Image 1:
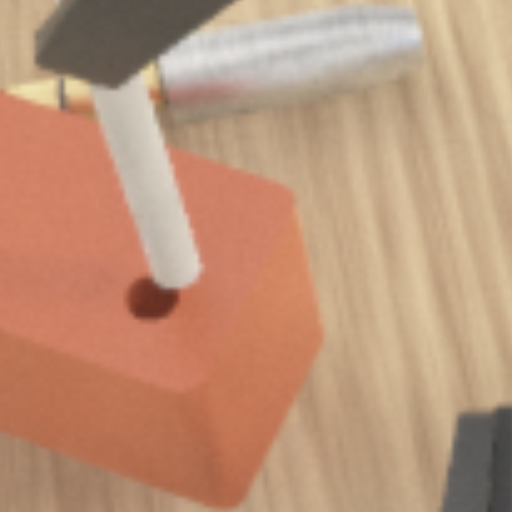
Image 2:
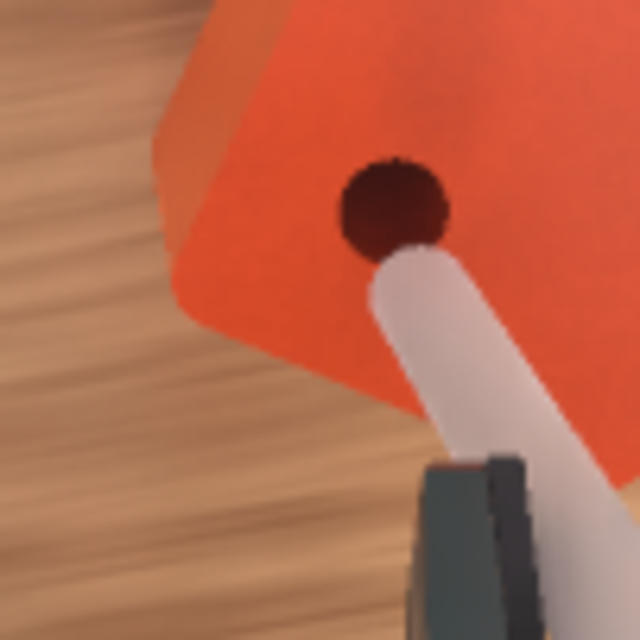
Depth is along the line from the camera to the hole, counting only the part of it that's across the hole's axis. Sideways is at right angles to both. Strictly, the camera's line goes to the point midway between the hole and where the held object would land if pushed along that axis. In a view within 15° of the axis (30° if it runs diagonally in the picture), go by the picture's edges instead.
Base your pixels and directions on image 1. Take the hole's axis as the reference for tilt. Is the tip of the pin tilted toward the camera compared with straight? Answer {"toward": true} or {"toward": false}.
{"toward": true}
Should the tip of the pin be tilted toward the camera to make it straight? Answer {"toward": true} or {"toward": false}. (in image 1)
{"toward": false}
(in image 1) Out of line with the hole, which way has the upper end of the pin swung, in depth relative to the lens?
Away from the lens
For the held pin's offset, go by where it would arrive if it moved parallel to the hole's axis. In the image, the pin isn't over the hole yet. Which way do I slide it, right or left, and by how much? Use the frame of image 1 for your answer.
Left, 3 mm
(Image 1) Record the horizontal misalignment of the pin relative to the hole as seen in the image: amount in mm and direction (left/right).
3 mm right
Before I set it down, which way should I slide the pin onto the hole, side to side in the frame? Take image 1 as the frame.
Left
